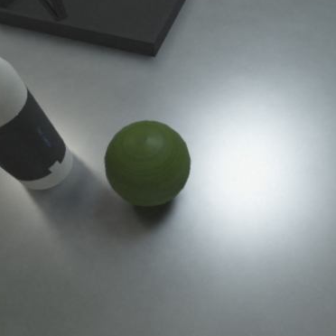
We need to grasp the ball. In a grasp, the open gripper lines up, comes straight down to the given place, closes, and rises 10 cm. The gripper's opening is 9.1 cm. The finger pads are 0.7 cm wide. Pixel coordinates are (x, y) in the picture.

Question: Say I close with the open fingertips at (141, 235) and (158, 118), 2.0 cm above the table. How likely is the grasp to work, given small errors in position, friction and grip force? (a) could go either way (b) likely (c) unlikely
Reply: b
